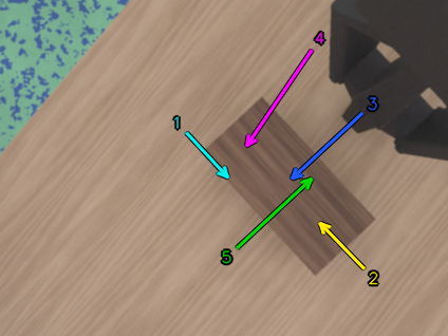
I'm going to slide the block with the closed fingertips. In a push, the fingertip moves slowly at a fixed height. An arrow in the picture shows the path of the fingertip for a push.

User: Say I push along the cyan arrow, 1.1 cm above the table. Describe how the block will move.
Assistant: It slides, and turns counterclockwise by about 10° (seen from above).
